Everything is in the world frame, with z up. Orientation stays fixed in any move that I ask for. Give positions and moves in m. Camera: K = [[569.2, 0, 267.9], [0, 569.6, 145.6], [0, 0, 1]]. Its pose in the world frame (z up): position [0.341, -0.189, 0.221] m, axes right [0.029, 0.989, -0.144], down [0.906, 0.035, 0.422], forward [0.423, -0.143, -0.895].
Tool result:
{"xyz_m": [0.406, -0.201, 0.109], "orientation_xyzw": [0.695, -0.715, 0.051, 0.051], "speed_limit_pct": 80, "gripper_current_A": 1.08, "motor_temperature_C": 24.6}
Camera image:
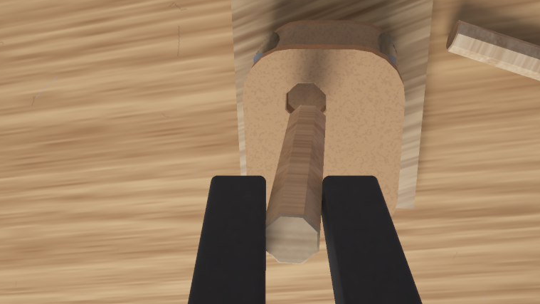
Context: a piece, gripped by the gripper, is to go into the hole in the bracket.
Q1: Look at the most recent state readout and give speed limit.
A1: 80%

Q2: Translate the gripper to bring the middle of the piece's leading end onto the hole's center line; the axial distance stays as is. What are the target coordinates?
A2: [0.403, -0.202, 0.109]

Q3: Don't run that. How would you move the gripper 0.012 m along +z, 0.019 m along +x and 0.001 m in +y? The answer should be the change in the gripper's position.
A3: [0.019, 0.001, 0.012]
